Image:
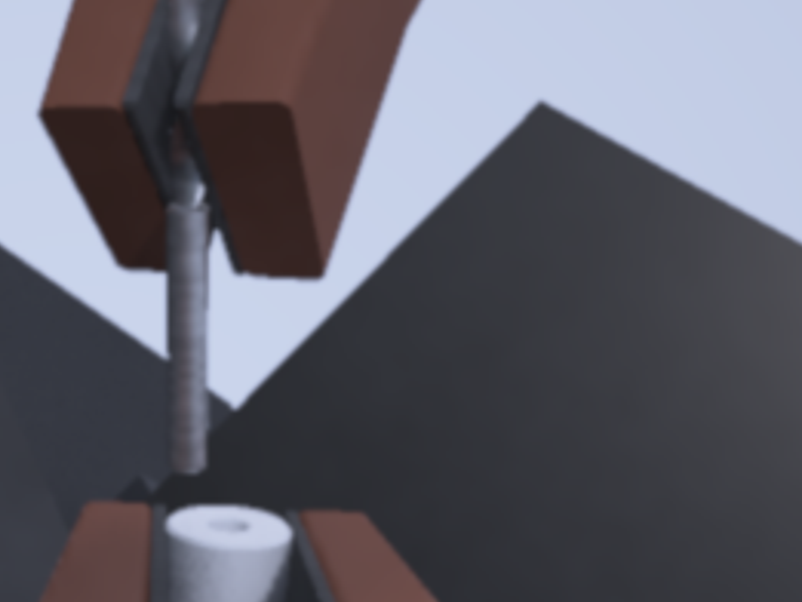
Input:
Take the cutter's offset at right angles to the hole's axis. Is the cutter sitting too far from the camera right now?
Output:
No
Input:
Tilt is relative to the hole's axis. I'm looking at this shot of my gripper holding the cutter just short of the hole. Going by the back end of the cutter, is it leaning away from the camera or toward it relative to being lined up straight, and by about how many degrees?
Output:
Toward the camera, 8°
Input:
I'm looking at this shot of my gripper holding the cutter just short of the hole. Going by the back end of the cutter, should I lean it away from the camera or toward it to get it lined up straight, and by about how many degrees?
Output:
Away from the camera, 8°
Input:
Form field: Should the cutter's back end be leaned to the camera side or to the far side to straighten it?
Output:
The back end should be leaned 8° to the far side.
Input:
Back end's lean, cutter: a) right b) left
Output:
b
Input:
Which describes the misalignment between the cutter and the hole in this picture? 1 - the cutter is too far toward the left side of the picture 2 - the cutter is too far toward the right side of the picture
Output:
1
